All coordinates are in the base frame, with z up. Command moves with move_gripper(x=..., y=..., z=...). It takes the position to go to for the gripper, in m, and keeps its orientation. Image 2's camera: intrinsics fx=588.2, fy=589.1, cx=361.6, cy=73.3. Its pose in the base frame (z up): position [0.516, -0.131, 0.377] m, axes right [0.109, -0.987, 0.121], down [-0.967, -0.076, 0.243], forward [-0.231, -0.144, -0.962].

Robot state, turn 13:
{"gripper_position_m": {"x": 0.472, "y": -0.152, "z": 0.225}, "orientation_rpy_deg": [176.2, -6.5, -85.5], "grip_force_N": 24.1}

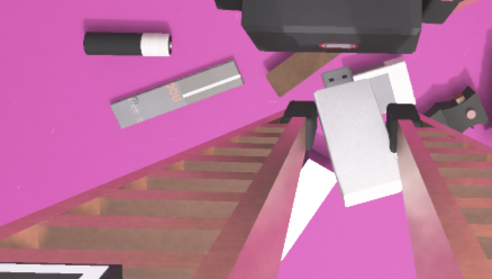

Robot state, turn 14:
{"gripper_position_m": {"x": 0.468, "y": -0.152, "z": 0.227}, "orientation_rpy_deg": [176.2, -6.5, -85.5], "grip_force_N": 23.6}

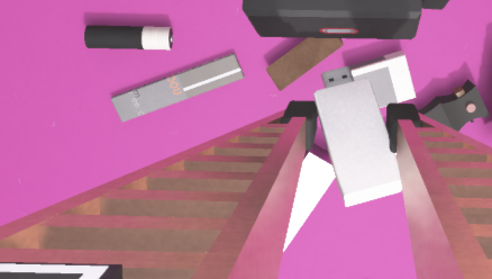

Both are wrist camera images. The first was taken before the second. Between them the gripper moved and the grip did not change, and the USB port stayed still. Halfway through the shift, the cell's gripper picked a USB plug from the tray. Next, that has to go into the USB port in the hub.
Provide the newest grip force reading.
23.6 N

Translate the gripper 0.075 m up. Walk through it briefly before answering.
Now at {"x": 0.468, "y": -0.152, "z": 0.227}
Move by {"x": 0.000, "y": 0.000, "z": 0.075}
x: 0.468 + 0.000 = 0.468
y: -0.152 + 0.000 = -0.152
z: 0.227 + 0.075 = 0.302
Final answer: move_gripper(x=0.468, y=-0.152, z=0.302)
